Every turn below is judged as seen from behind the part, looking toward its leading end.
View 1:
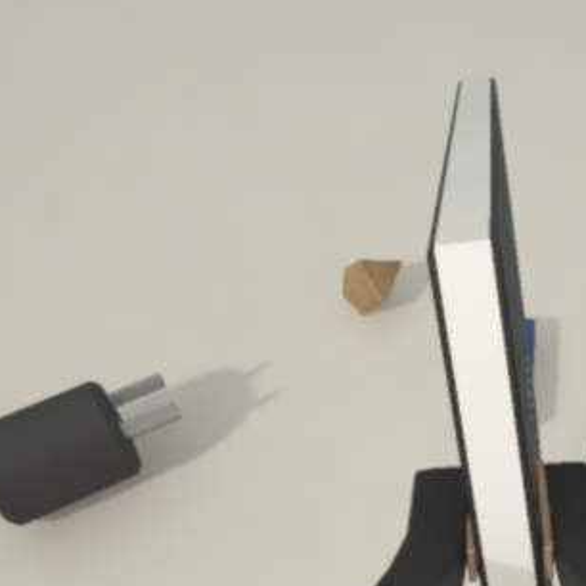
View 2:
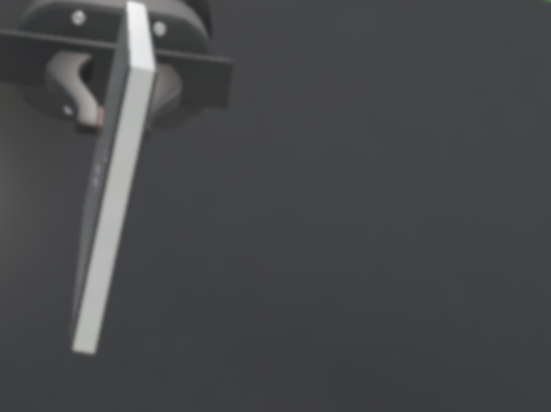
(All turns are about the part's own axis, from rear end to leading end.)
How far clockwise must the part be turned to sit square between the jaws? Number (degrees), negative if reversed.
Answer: 5
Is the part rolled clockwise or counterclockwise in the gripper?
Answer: Counterclockwise
